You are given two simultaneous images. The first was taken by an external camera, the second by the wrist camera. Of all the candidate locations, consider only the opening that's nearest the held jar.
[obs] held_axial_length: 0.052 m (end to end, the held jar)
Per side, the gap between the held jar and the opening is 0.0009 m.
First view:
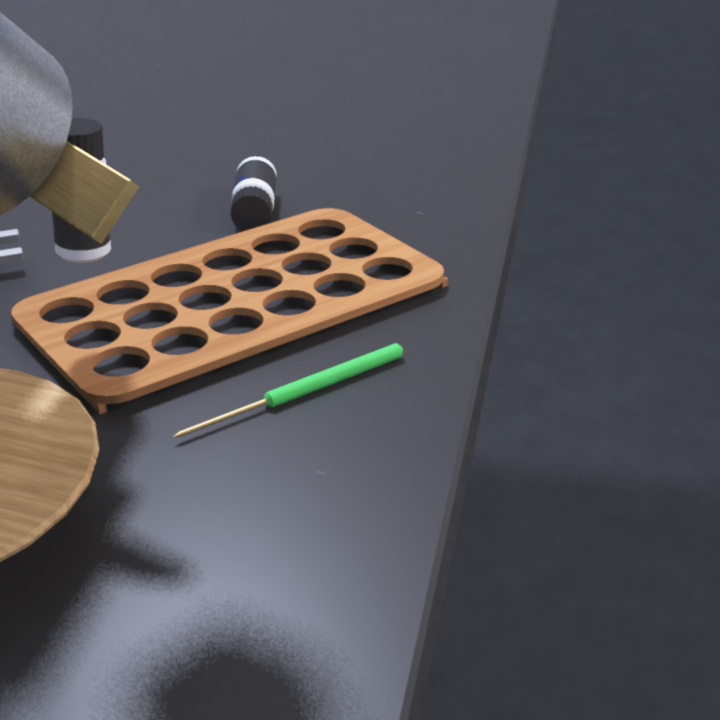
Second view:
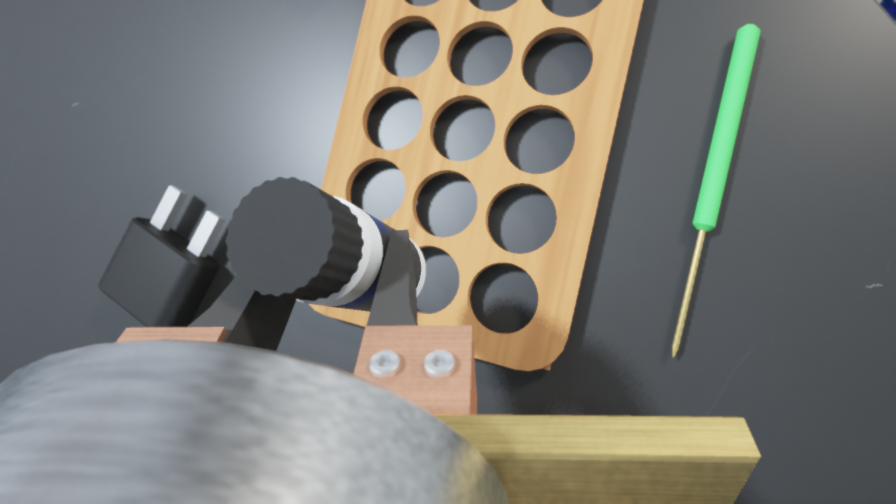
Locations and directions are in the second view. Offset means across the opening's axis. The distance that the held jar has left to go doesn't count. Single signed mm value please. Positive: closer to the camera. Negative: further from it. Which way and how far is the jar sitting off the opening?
2.4
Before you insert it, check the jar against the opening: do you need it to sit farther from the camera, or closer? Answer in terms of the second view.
Farther
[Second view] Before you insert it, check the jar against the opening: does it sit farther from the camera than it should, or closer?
Closer
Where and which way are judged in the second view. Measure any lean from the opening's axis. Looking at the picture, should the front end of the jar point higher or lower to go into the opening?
higher
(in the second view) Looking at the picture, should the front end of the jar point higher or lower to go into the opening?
higher
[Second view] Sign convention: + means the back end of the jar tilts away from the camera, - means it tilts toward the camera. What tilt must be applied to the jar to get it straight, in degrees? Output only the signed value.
+2
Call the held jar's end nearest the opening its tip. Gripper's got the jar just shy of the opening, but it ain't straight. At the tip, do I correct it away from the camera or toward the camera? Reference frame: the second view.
Toward
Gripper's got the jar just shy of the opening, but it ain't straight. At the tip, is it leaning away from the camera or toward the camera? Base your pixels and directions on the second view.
Away
